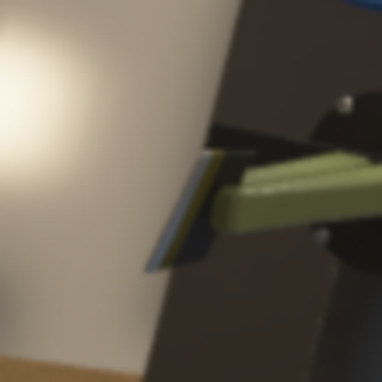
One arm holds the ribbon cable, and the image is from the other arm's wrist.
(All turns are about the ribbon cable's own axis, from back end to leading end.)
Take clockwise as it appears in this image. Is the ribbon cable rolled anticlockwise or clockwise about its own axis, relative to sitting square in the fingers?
Clockwise
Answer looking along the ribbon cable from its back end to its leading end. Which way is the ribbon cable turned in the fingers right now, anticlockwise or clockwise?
Anticlockwise
